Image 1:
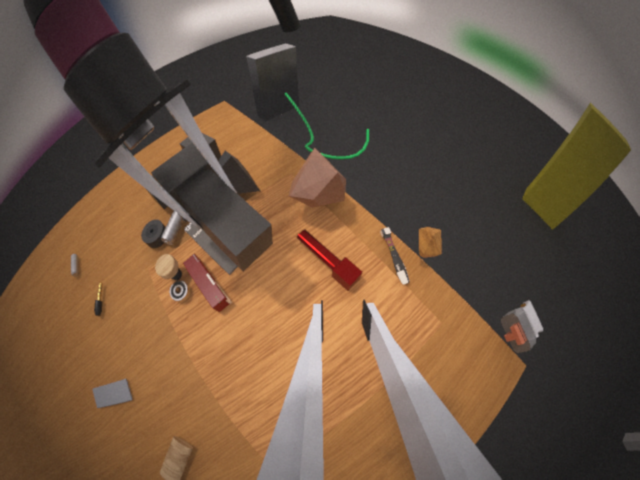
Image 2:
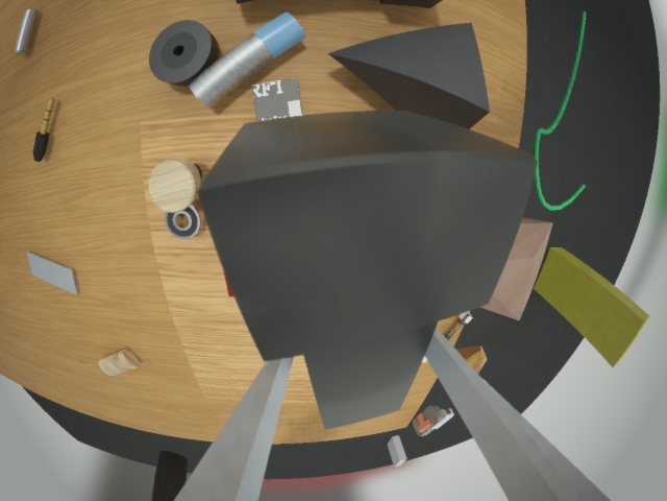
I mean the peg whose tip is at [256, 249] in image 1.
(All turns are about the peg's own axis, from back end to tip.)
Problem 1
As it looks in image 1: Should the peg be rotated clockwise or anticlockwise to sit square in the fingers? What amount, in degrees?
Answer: anticlockwise, 13°

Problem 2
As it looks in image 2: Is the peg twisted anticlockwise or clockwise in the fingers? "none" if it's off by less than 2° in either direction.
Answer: anticlockwise

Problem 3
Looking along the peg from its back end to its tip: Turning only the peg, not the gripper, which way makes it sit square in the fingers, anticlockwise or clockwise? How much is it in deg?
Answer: clockwise, 13°

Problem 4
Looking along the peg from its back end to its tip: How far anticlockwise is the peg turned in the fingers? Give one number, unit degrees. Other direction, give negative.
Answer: 13

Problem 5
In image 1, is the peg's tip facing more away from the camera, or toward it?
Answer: toward
